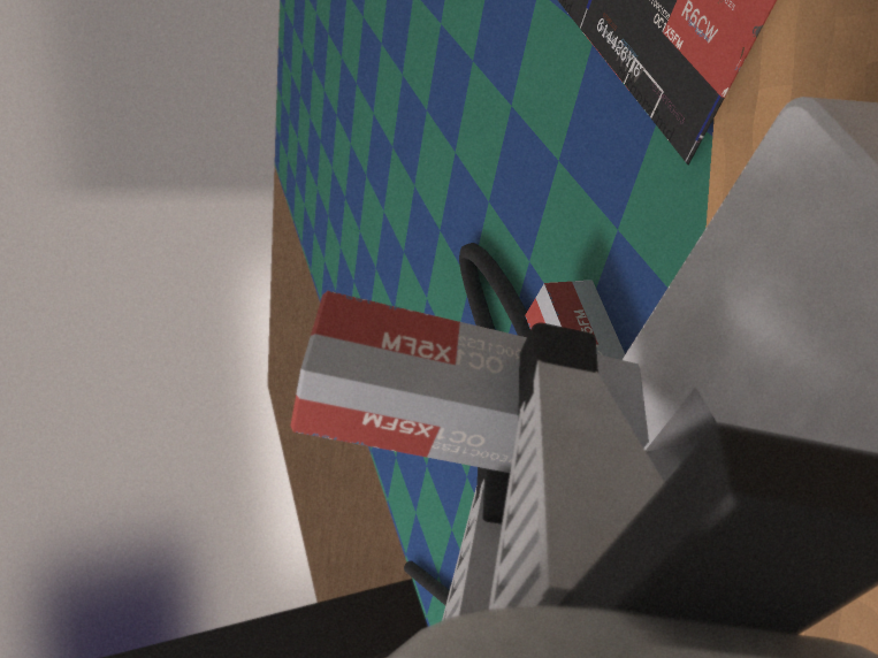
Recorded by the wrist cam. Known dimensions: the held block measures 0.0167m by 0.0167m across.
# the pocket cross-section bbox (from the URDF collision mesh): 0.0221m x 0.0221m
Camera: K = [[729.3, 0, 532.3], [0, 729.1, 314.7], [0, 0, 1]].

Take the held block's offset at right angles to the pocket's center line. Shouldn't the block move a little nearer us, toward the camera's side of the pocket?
Yes

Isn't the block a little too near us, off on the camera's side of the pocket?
No

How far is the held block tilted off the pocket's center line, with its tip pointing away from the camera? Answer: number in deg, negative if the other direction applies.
-8

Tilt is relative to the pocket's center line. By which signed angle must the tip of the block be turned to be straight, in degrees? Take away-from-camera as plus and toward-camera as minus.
+8°

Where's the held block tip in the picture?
[625, 428]

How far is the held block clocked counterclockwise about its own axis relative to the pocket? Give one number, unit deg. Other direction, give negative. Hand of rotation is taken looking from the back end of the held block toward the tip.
0

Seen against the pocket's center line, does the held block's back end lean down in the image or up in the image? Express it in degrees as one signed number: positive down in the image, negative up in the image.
-21

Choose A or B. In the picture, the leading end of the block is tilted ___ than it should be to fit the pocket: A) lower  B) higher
A

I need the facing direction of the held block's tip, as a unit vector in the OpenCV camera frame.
[0.94, 0.23, 0.23]

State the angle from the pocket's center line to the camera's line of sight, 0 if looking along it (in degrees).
52 degrees

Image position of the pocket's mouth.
[696, 473]

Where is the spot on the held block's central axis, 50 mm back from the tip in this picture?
[347, 369]

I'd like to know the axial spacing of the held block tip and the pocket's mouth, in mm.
9.4 mm

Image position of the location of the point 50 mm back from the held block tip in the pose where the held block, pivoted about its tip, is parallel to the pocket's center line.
[348, 478]

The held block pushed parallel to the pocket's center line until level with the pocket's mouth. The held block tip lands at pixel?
[667, 420]
